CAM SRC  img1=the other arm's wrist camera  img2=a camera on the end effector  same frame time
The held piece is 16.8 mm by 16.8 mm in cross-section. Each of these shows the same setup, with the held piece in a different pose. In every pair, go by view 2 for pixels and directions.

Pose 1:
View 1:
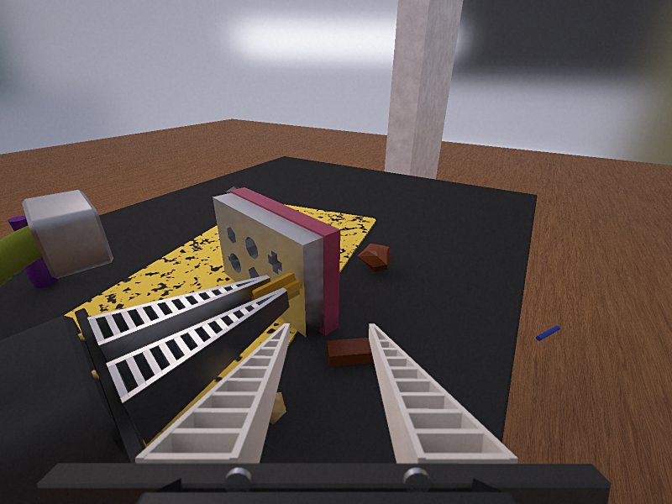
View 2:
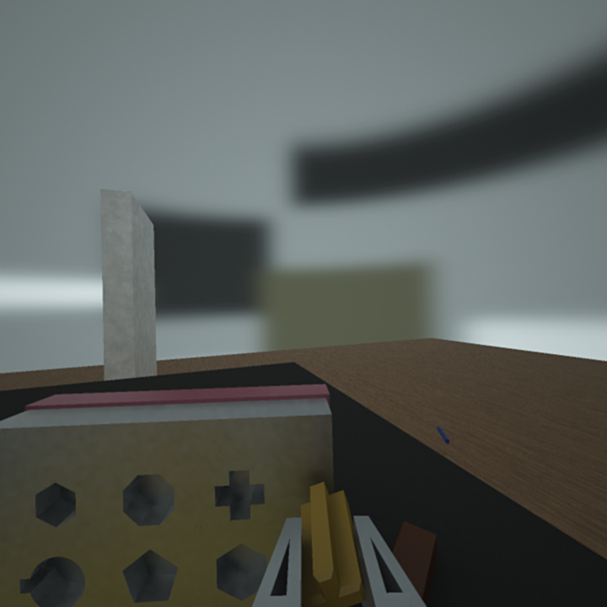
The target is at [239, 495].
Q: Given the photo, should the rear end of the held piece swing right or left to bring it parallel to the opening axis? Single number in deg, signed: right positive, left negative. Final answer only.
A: 2

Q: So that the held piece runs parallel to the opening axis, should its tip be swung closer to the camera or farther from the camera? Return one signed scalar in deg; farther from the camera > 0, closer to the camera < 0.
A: 5

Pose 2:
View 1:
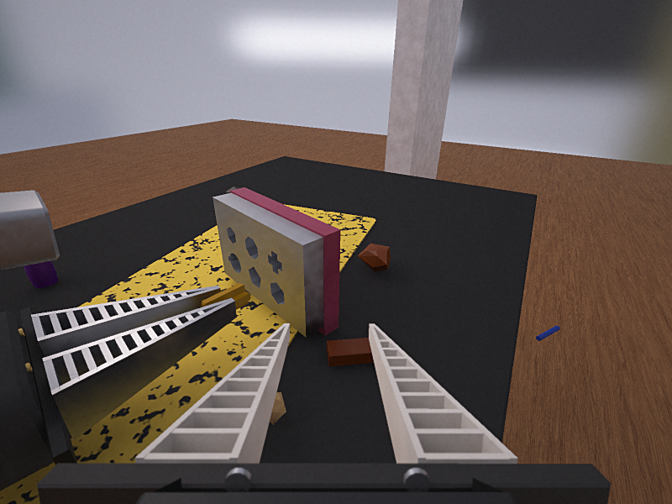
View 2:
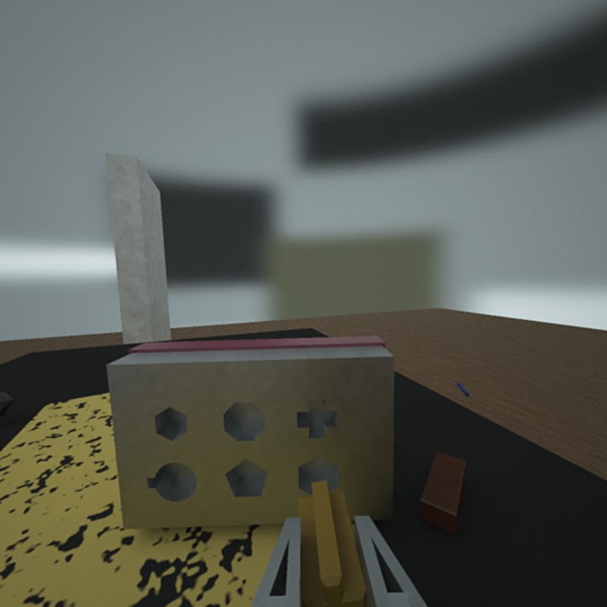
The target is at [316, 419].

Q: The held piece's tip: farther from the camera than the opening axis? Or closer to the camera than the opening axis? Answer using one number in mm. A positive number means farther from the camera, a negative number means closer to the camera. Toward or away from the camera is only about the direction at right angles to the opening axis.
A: 15.5

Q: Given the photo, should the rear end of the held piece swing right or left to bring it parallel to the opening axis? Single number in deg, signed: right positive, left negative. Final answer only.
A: -1

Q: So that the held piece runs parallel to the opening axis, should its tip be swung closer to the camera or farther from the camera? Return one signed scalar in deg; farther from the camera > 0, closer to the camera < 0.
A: 3

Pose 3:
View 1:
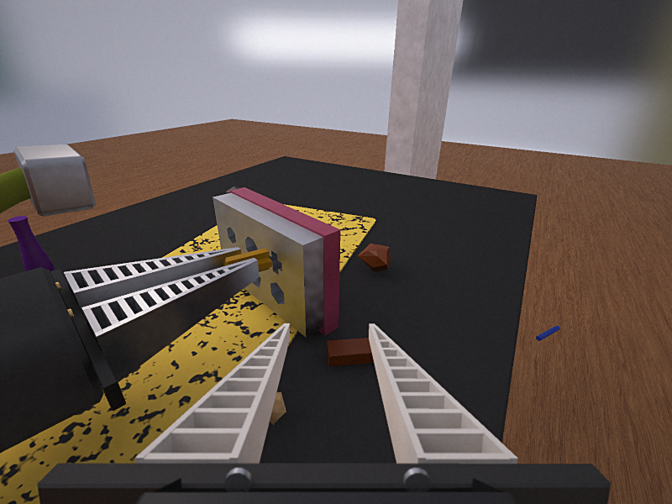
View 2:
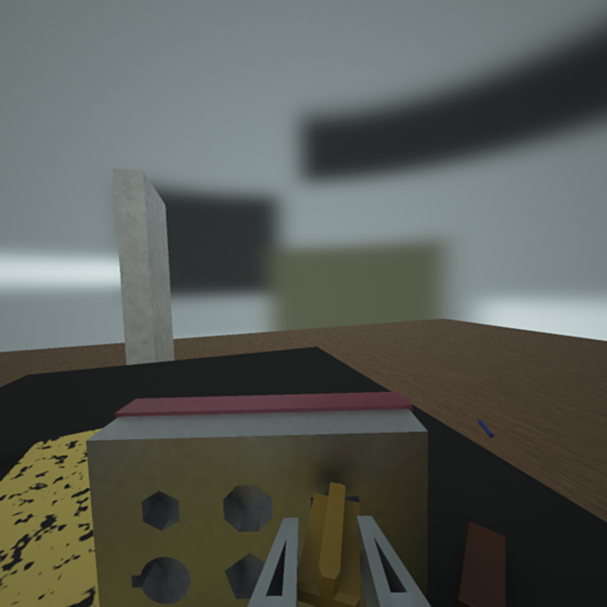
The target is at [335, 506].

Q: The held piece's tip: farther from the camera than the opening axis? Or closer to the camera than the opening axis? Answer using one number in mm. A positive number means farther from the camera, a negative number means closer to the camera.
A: -6.1

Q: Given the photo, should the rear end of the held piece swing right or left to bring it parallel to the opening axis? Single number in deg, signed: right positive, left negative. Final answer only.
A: 11

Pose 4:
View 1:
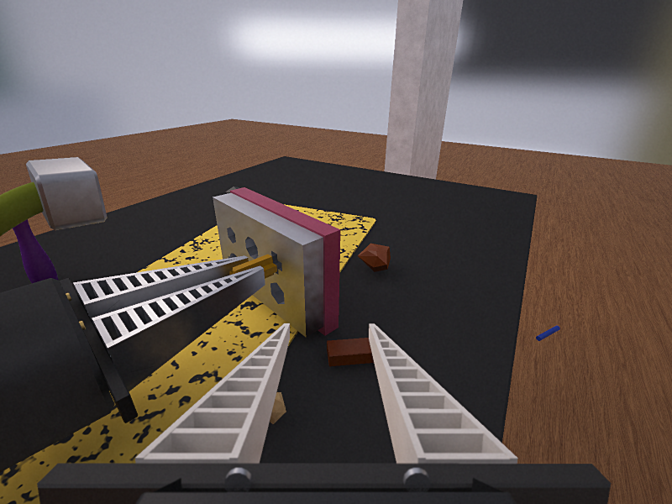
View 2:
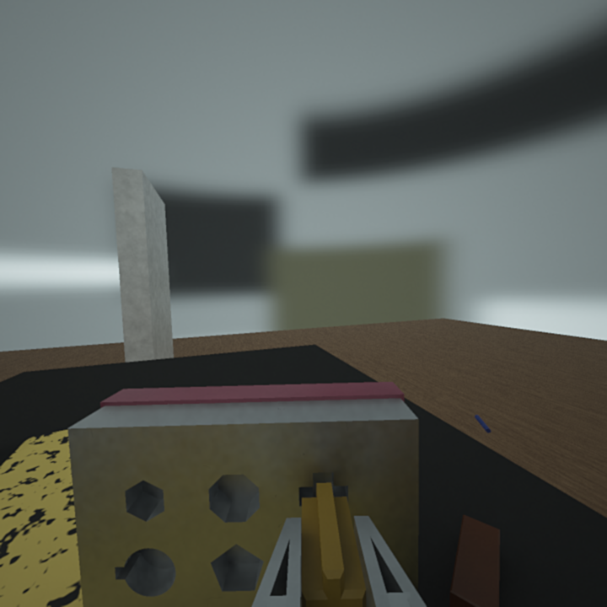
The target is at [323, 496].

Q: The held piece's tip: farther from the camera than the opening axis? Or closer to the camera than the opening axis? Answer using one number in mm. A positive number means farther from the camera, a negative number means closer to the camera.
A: 0.0

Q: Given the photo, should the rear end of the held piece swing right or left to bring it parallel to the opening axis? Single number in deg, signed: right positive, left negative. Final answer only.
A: 0

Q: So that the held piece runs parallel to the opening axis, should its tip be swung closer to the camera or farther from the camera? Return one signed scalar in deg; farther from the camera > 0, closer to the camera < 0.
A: 0

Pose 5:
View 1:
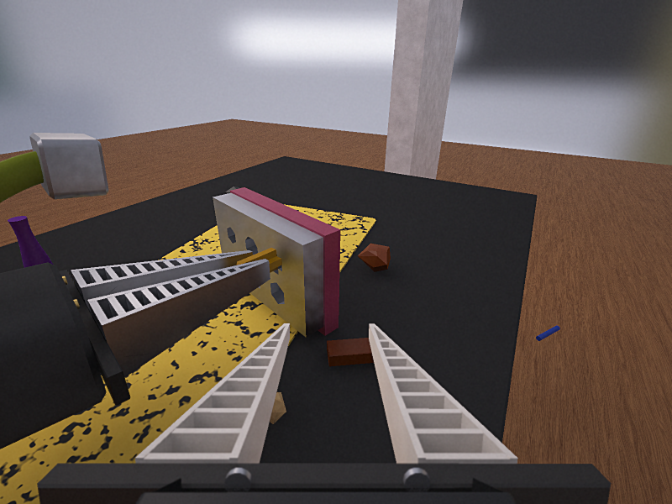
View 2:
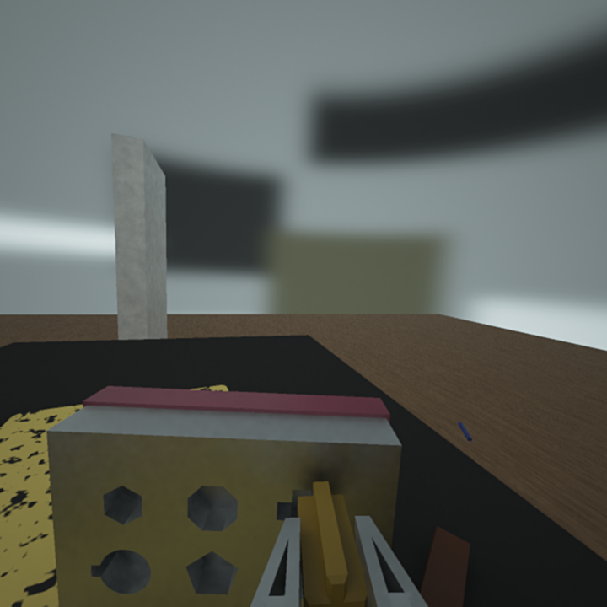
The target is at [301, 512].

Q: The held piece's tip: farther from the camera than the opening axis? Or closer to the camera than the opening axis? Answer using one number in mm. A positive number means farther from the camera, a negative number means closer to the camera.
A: -8.0

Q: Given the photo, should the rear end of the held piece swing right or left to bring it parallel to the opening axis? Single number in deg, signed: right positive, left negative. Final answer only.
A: -4

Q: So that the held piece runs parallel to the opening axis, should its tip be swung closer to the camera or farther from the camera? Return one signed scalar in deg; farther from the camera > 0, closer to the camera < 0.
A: 0

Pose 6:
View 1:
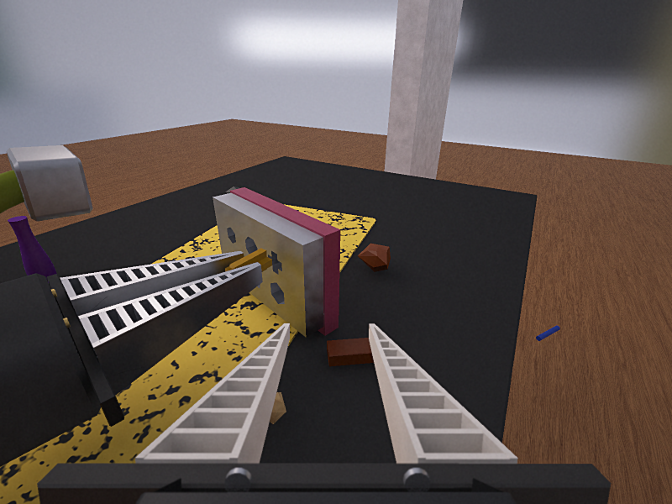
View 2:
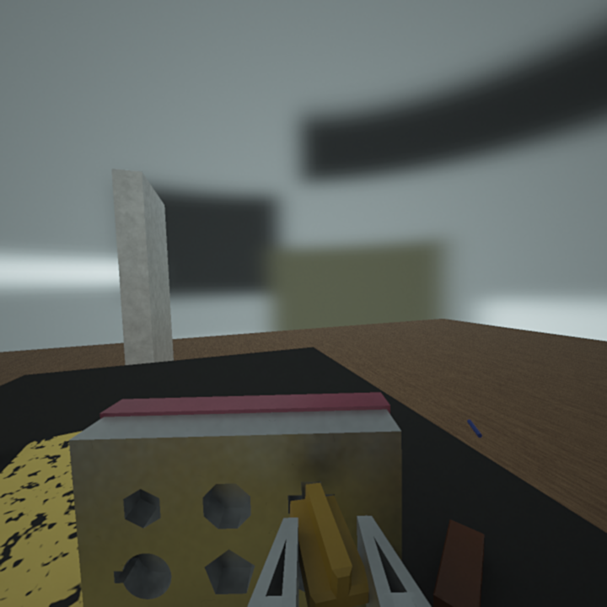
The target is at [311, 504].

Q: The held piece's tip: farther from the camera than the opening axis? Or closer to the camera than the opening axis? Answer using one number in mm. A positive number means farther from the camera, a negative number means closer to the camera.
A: -7.6

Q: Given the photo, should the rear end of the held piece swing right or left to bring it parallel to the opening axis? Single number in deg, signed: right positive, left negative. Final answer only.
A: -12
